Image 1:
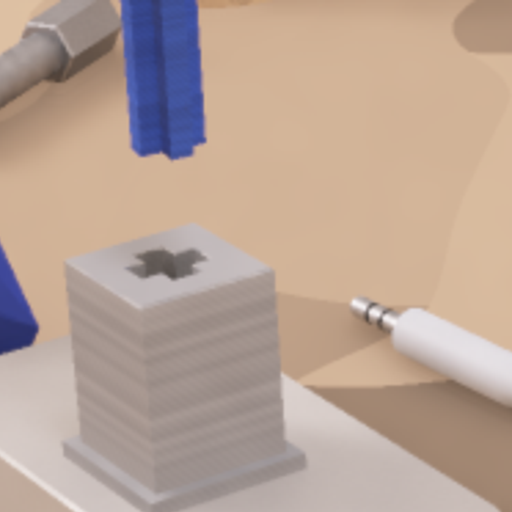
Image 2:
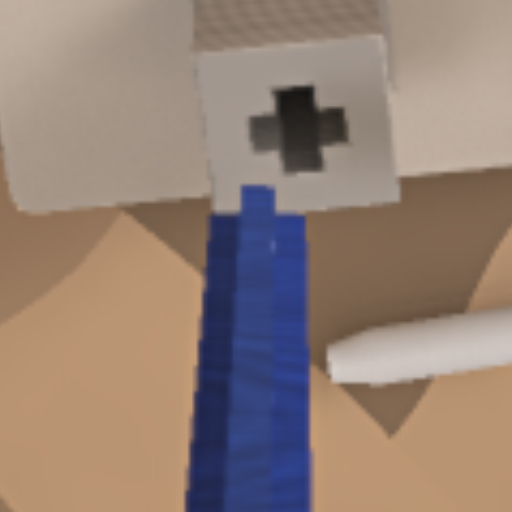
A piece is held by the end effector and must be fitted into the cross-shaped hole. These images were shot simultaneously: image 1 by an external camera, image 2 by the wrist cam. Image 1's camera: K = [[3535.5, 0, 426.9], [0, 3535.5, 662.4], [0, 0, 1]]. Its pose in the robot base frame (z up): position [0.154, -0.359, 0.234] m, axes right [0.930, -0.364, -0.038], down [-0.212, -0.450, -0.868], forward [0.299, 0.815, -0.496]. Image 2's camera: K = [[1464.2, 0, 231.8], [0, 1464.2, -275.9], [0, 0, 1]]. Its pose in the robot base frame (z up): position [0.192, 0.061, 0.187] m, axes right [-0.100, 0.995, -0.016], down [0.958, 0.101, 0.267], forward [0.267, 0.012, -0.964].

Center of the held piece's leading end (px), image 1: [168, 146]
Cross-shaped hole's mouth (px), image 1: [168, 263]
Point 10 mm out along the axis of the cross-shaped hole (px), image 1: [162, 195]
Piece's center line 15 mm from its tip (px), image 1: [161, 39]
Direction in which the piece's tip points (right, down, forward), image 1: [0.03, 0.86, 0.51]
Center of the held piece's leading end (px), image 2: [257, 227]
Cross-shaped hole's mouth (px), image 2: [297, 131]
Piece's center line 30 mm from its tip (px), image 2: [250, 455]
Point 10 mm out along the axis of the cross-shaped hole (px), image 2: [300, 182]
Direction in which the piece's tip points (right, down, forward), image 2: [0.04, -0.27, 0.96]
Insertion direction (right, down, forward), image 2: [0.02, -0.27, 0.96]
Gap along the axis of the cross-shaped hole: 18.6 mm
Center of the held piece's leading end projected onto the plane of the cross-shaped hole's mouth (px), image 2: [257, 127]
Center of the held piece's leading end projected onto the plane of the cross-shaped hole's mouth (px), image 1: [178, 274]
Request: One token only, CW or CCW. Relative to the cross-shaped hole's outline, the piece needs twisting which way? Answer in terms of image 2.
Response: CCW
